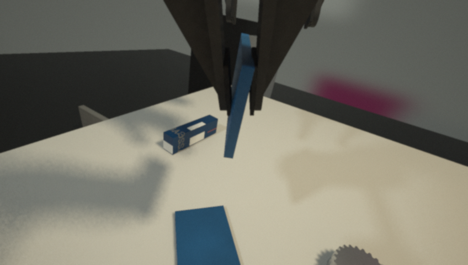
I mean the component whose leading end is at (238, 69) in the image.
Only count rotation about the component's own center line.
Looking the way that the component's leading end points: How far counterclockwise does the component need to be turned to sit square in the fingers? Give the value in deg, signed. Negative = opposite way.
11
